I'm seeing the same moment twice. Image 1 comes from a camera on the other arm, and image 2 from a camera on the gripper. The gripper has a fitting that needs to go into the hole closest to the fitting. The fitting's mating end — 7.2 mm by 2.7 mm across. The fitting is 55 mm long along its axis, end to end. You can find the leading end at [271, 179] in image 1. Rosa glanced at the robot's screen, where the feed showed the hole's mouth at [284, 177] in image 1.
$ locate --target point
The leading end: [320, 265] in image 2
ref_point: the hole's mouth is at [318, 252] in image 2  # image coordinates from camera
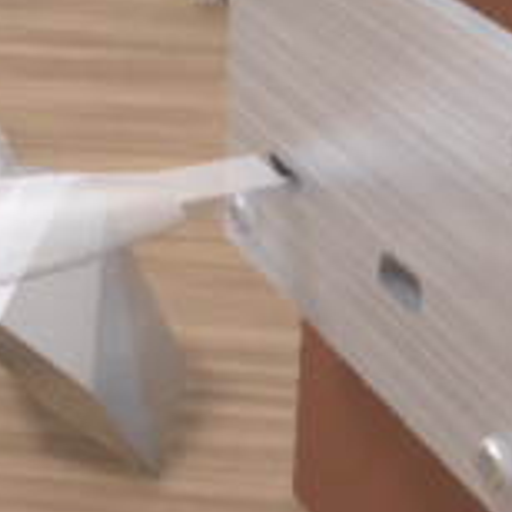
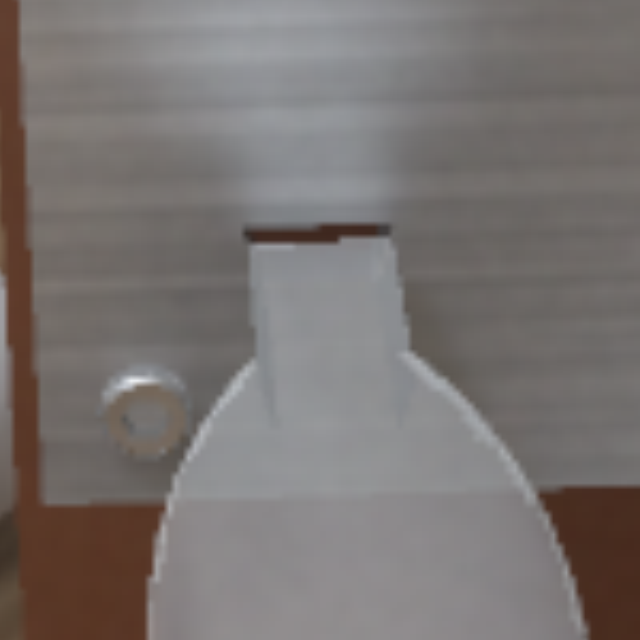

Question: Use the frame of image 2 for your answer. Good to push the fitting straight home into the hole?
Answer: Yes. It's lined up and straight, so slide it straight in.
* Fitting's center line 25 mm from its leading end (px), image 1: [44, 222]
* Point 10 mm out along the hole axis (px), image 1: [197, 193]
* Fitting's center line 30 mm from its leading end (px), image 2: [360, 587]
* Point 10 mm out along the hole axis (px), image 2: [329, 345]
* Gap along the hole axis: 2 mm
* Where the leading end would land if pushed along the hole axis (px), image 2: [319, 251]
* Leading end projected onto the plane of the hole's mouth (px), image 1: [285, 177]
